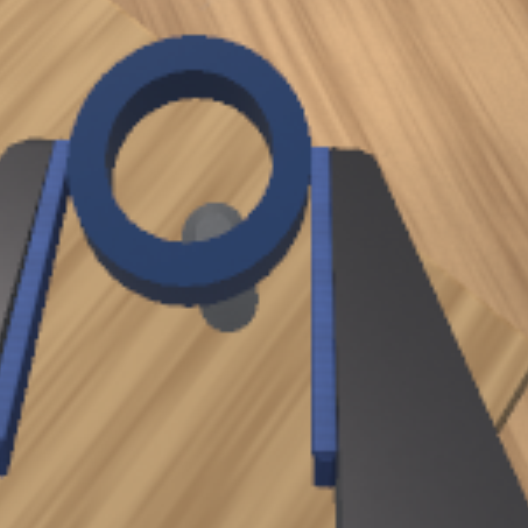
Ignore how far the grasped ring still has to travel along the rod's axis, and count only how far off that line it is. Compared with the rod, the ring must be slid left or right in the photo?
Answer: Right
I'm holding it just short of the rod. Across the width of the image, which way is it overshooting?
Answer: To the left.
